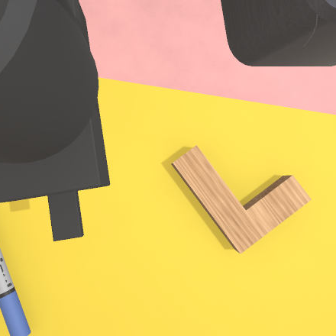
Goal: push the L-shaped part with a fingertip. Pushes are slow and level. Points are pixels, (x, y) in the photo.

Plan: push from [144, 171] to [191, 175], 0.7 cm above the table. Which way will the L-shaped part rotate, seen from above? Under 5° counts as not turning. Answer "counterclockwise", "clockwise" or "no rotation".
clockwise

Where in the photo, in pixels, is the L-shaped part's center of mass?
[236, 200]

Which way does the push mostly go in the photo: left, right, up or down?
right
